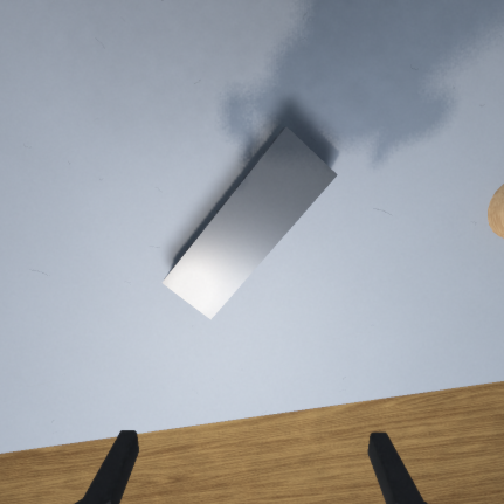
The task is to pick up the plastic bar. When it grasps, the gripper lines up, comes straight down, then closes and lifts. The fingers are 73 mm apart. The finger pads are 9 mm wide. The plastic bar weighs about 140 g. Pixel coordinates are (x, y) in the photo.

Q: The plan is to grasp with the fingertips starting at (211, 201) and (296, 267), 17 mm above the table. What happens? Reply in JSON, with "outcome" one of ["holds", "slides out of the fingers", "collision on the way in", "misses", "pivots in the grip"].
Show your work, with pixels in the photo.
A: Way in: clear.
The fingers overlap it by 13 mm from their tips.
Width at the pads: 41 mm
Once gripped, the pads press on it head-on.
Weight: about 140 g
Center of mass: (245, 227), 1 mm horizontally from the middle of where it's gripped
The pads can hold that.
Answer: {"outcome": "holds"}
